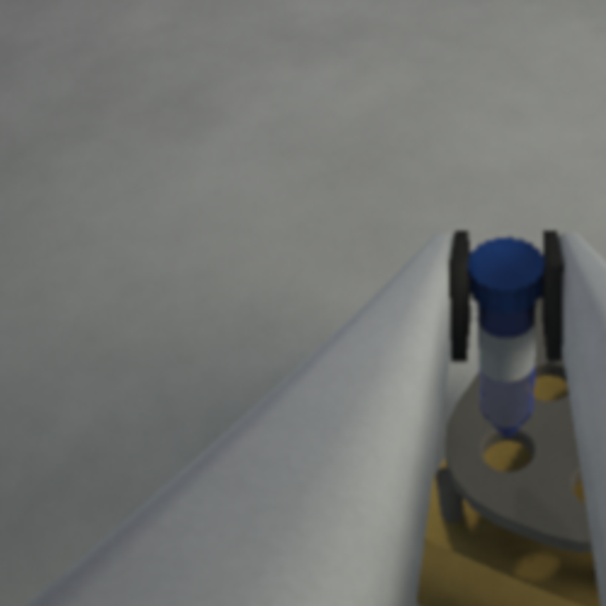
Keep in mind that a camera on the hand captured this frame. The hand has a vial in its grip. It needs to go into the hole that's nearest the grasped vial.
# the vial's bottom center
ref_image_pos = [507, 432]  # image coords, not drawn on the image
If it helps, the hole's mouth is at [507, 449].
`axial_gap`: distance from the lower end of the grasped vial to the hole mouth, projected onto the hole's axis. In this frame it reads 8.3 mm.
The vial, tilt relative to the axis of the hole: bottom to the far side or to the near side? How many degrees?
far side, 0.3°

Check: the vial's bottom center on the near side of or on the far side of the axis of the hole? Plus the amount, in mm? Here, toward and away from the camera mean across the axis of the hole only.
near side, 1.7 mm

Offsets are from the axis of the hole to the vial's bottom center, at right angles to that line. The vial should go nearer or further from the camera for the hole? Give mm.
Further, 1.7 mm.
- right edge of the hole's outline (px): [533, 449]
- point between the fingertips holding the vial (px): [506, 276]
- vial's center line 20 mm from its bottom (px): [506, 366]
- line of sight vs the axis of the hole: 33.5°
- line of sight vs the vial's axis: 34.4°
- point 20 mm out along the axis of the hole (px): [507, 387]
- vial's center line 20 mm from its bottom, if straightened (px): [506, 365]
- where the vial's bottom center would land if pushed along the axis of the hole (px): [507, 456]
